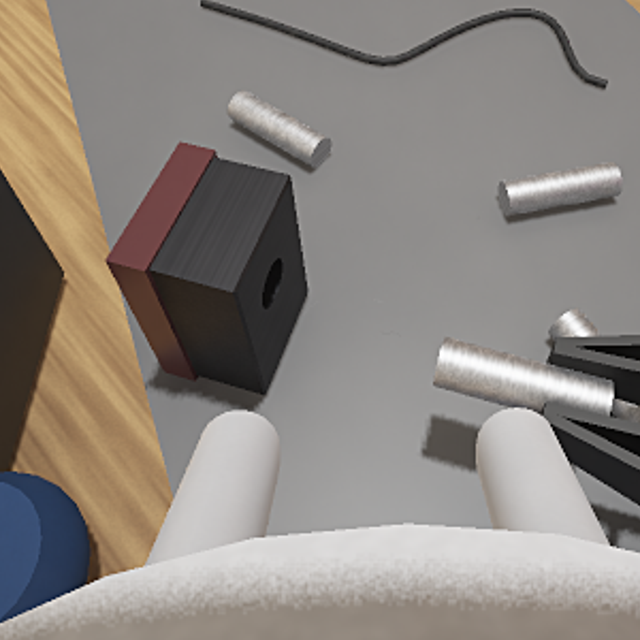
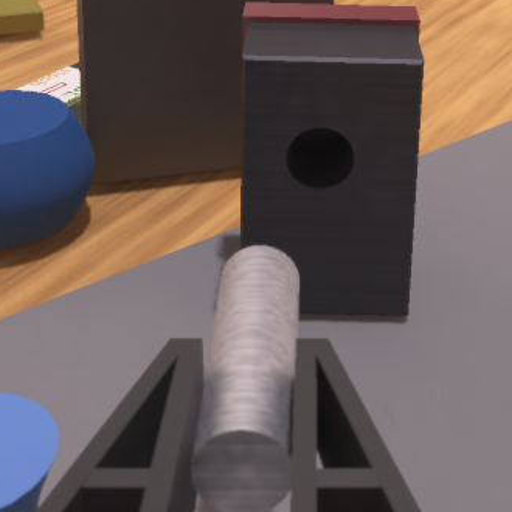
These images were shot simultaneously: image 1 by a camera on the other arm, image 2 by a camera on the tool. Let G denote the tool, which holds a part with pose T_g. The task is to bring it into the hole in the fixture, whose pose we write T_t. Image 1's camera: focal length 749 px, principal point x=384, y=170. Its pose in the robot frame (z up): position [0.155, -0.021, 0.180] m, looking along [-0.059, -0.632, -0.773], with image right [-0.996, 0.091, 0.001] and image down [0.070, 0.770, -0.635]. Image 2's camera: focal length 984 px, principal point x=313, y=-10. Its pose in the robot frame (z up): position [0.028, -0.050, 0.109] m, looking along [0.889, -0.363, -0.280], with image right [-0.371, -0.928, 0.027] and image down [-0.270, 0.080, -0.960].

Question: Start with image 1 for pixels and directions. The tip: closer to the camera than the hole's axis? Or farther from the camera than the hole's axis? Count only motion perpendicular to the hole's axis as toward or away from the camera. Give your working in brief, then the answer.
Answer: Image 1: tip at x=439, y=360, hole at x=272, y=283
Image 2: tip at x=260, y=280, hole at x=320, y=158
Let g be the gap along the axis, d the offset away from image 1's camera, and s the offset downward in image 1
s ≈ 6.6 mm
In image 1 it looks 37.5 mm out along the axis: 0.96 g + 0.28 d - 0.01 s = 37.5
In image 2 it looks 15.8 mm out along the axis: 0.44 g + 0.82 d + 0.37 s = 15.8
Solving: g = 40.8 mm, d = -5.6 mm
Answer: Closer
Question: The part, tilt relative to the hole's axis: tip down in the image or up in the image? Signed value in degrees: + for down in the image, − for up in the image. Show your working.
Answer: Tip at x=439, y=360
30 mm back along its center line: x=585, y=400
If it were straight, that would be at x=585, y=400
The difference has a component of 0.0 px up in the image
At about 5.13 px/mm, that's 0.0 / 5.13 = 0.0 mm
Its back end leans asin(0.0 / 30) = 0° that way
Answer: 0
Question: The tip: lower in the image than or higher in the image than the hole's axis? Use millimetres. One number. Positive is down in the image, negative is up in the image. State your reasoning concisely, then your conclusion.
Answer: Tip at x=439, y=360, hole at x=272, y=283
Gap along the axis ≈ 40.7 mm
Pushed straight in, it lands at x=257, y=311
Its miss has a component of 30.5 px down in the image
Scale that way ≈ 4.61 px/mm
Offset = 30.5 / 4.61 = 6.6 mm
Answer: 6.6
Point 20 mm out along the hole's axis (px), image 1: x=357, y=306
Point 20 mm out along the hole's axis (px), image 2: x=321, y=216
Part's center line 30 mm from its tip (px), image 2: x=245, y=442
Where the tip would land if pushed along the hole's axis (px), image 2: x=272, y=148
